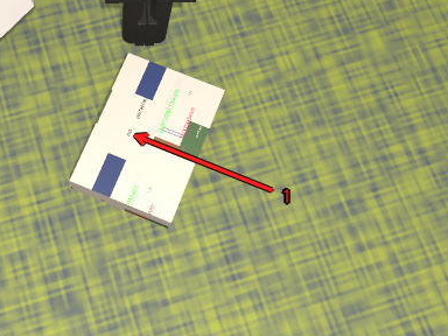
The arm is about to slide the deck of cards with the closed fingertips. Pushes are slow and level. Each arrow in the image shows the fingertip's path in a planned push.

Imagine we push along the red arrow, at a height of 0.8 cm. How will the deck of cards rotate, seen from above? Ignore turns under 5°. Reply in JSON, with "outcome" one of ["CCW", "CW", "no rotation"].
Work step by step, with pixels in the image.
The push goes from (271, 190) to (136, 135).
In the image, it goes mostly left.
The center of mass is at (147, 139).
The push's line passes through the center of mass.
Pushing left, through the center of mass, slides it with almost no turn.
Answer: {"outcome": "no rotation"}
